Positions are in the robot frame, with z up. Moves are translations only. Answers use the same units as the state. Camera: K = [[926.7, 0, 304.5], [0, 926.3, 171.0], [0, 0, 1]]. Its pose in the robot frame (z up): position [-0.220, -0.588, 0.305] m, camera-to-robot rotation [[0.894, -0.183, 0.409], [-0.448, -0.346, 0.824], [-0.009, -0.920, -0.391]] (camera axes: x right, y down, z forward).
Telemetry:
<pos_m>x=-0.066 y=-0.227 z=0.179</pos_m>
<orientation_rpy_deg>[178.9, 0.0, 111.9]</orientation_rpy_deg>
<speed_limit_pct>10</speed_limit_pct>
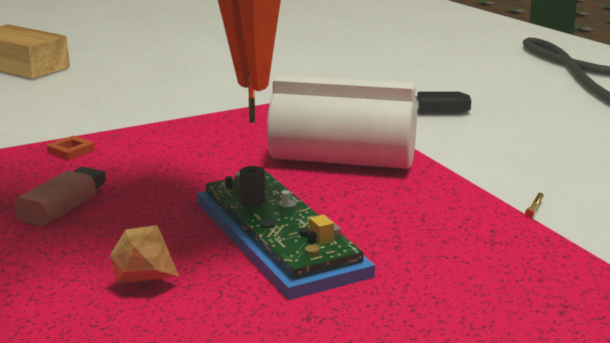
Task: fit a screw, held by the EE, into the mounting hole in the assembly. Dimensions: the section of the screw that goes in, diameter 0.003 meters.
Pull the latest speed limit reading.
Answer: 10%

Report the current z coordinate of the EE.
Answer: 0.179

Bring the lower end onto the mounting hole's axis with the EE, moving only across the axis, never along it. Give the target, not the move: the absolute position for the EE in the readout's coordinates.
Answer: x=-0.070 y=-0.234 z=0.179

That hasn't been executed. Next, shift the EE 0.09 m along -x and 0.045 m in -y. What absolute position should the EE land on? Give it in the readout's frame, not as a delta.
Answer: x=-0.156 y=-0.272 z=0.179
